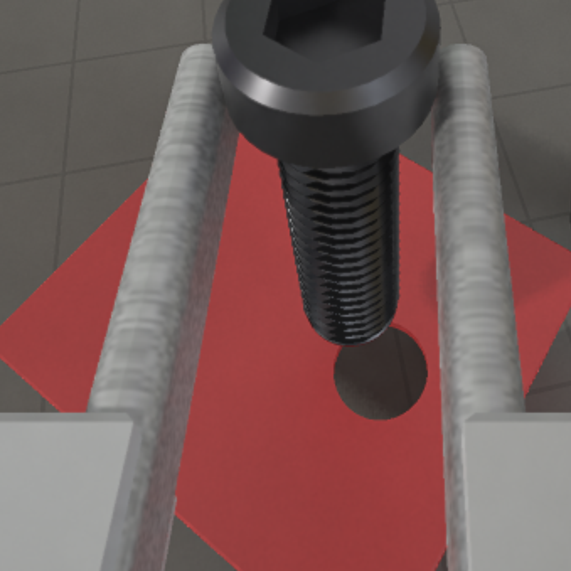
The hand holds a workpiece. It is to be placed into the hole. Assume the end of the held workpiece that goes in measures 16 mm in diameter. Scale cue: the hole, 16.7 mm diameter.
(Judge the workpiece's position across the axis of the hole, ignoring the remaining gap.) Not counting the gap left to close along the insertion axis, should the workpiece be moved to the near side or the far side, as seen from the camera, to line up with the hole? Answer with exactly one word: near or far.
near
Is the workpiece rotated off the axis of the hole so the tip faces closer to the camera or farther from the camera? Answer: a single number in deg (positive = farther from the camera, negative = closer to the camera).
-2
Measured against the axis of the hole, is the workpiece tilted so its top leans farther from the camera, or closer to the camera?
Farther
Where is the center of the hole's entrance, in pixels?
(380, 368)
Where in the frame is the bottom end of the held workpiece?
(351, 300)
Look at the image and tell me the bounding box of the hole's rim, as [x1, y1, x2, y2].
[333, 321, 427, 420]
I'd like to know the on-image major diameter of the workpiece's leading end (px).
89 px
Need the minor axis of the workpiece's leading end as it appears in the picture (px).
84 px
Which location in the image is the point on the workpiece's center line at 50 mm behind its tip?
(335, 115)
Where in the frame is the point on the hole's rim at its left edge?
(333, 373)
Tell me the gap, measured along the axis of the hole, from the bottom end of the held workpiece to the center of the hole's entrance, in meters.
0.017 m
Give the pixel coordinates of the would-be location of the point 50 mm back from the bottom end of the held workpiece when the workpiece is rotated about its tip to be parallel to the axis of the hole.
(335, 125)
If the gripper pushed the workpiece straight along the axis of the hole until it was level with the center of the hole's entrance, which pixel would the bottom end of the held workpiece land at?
(355, 341)
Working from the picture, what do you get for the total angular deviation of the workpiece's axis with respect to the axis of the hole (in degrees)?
2°
